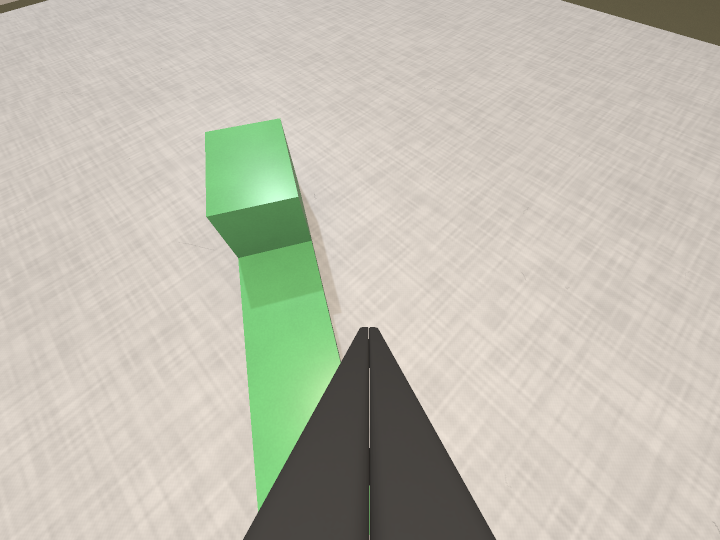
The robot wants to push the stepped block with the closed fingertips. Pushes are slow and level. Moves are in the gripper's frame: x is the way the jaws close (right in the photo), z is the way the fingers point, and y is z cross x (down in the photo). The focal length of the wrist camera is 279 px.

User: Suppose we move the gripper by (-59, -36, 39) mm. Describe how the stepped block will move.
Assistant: It slides along with almost no turn.
